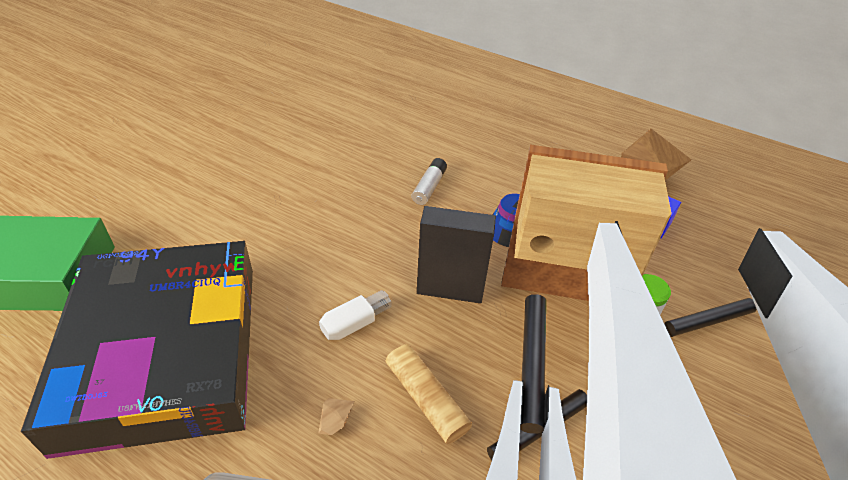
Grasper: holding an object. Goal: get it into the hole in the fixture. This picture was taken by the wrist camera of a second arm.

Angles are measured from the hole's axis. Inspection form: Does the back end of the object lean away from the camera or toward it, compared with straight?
The back end leans 5° away from the camera.
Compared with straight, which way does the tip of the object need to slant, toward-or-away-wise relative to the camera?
Away from the camera
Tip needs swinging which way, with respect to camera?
Away from the camera.
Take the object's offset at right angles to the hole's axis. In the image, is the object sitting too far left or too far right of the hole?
Left
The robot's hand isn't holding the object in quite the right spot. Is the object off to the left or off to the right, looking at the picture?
It's off to the left.
